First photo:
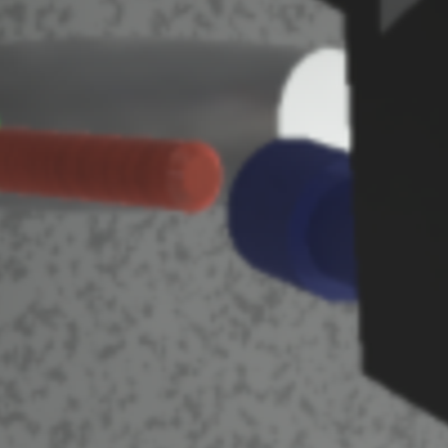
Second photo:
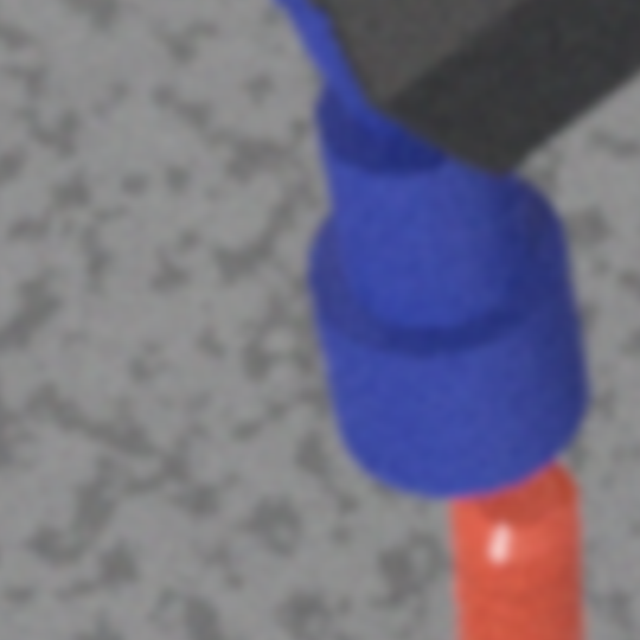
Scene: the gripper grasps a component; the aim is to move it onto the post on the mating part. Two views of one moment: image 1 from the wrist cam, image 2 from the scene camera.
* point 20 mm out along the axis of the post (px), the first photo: (358, 191)
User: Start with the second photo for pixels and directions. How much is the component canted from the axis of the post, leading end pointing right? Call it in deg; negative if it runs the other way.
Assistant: 5
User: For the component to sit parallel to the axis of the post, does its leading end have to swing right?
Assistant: no
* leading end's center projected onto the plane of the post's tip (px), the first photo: (213, 198)
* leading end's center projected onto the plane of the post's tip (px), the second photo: (470, 510)
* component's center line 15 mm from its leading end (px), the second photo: (422, 181)
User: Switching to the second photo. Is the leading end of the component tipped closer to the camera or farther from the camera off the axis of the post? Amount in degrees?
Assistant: closer, 10 deg
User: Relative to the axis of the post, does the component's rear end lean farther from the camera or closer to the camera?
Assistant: farther
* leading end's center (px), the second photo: (464, 402)
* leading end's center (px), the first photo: (286, 206)
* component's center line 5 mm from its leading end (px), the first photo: (318, 218)
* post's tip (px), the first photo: (201, 177)
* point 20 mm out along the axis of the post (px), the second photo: (503, 264)
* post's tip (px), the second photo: (514, 491)
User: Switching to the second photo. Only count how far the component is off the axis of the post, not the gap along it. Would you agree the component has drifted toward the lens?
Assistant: Yes
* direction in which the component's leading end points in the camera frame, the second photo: [0.11, 0.77, 0.63]
